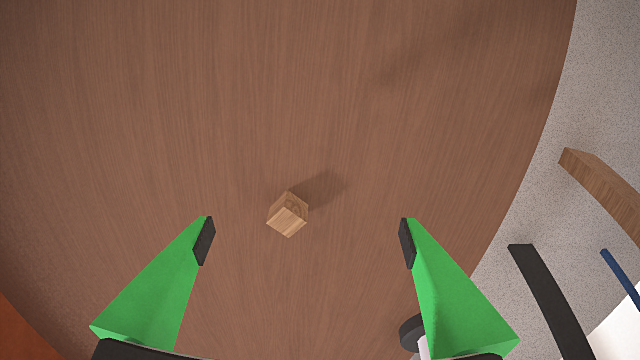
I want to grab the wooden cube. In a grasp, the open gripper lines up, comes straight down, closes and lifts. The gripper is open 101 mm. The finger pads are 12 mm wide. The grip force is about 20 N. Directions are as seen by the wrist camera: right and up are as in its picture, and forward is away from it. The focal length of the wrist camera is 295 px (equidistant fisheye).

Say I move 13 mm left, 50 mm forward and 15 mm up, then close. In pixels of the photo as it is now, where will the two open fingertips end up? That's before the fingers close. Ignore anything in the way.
(220, 192) and (361, 192)

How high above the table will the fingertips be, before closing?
11 mm

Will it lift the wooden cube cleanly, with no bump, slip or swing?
No

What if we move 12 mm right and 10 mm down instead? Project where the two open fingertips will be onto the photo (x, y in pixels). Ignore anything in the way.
(235, 242) and (419, 242)

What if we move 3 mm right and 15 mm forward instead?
(226, 220) and (396, 221)

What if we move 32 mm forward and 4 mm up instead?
(231, 210) and (386, 211)

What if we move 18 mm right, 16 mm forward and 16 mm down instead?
(252, 247) and (419, 247)
